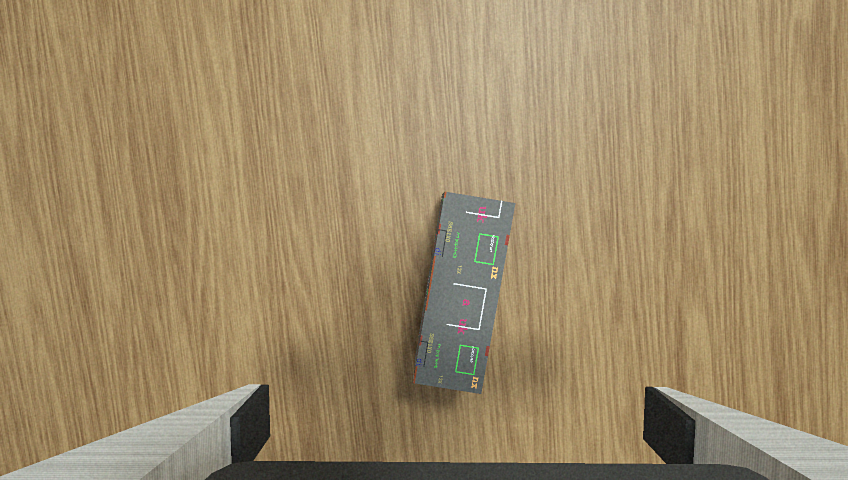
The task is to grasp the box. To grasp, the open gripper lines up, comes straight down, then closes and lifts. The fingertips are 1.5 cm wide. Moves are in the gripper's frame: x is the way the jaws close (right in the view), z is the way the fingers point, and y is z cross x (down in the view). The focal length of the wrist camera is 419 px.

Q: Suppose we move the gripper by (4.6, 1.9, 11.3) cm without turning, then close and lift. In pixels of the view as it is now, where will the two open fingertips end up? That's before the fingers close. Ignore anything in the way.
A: (433, 344) and (620, 345)

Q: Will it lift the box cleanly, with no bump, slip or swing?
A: No
